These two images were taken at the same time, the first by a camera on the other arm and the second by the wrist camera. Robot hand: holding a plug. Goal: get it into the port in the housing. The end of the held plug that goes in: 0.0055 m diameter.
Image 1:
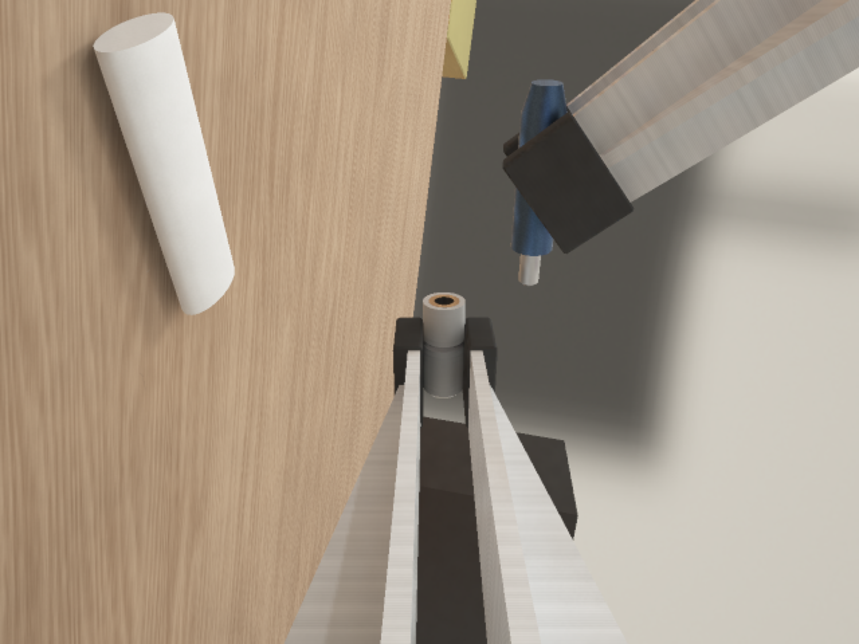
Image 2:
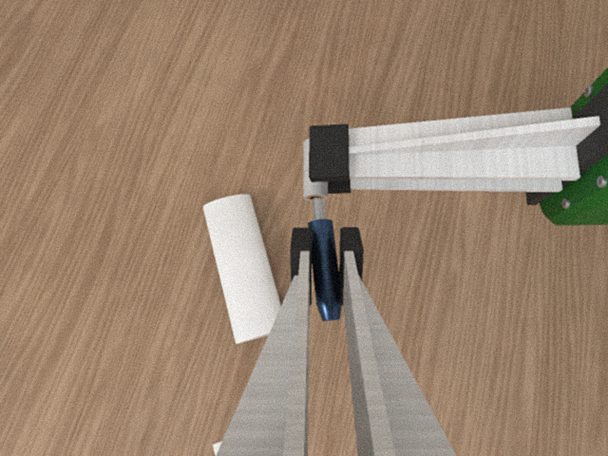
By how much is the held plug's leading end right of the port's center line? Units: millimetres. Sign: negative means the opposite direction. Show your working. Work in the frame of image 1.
Tip at (528, 282), port at (444, 300)
Gap along the axis ≈ 7.1 mm
Pushed straight in, it lands at (526, 305)
Its miss has a component of 82.3 px right
Scale that way ≈ 3.5 px/mm
Offset = 82.3 / 3.5 = 23.5 mm
Answer: 23.5
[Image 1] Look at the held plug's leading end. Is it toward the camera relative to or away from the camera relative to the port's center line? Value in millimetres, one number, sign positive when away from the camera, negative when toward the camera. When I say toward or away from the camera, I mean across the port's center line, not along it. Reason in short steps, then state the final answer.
Image 1: tip at (528, 282), port at (444, 300)
Image 2: tip at (317, 198), port at (315, 198)
Let g be the gap along the axis, d the offset away from image 1's camera, and s the offset to the right in image 1
s ≈ 23.5 mm
In image 1 it looks 5.3 mm out along the axis: 0.91 g + 0.42 d - 0.03 s = 5.3
In image 2 it looks 0.8 mm across the axis (right is positive): -1.0 d - 0.01 s = 0.8
Solving: g = 7.1 mm, d = -1.0 mm
Answer: -1.0
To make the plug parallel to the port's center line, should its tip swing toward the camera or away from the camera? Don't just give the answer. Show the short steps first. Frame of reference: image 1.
If it were straight, the plug would be seen about 67° from end-on
It's seen about 61° from end-on
Its rear end leans 67 - 61 = 6° toward the camera, so its tip points away from the camera
Answer: Toward
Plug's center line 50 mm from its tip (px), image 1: (545, 96)
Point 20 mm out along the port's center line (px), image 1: (444, 234)
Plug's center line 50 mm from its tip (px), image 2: (330, 313)
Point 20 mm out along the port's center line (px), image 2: (315, 237)
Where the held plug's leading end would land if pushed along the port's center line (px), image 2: (317, 183)
